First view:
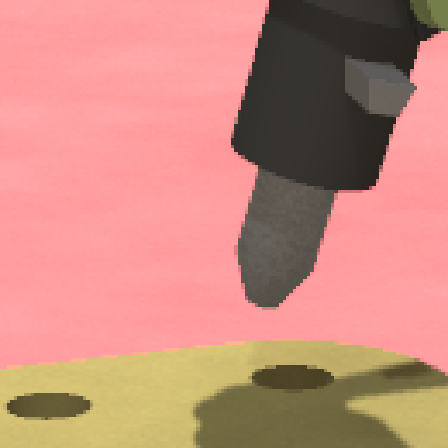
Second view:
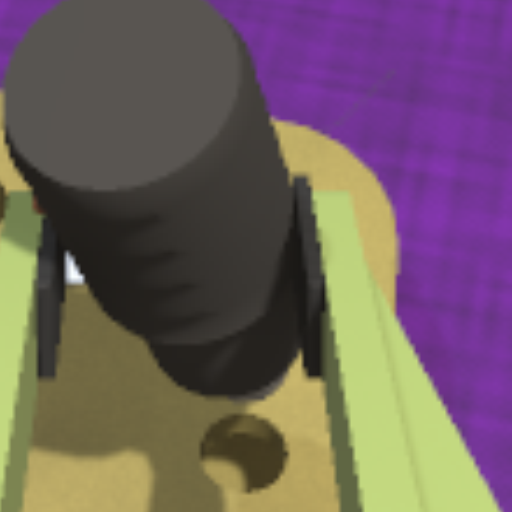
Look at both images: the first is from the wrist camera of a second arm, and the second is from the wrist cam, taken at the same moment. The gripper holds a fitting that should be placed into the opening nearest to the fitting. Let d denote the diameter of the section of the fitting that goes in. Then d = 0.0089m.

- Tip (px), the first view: (262, 301)
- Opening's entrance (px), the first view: (292, 377)
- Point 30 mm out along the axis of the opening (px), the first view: (298, 108)
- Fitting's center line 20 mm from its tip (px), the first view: (313, 129)
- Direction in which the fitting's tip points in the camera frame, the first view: [-0.24, 0.82, 0.52]
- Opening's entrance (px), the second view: (243, 452)
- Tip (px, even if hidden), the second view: (255, 379)
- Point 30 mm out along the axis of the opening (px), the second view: (251, 291)
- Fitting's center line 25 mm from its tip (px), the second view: (211, 281)
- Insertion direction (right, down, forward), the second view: [0.01, 0.72, 0.69]
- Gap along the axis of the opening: 9.0 mm
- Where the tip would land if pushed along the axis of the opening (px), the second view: (253, 423)
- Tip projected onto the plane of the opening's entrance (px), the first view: (260, 379)
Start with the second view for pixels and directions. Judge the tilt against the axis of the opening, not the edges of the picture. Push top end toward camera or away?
away
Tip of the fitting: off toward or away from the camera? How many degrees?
Away, 11°
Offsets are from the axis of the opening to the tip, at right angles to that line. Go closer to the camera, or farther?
Closer.
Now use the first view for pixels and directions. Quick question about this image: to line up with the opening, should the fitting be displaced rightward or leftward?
It should be displaced rightward.
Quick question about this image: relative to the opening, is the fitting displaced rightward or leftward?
It's displaced leftward.
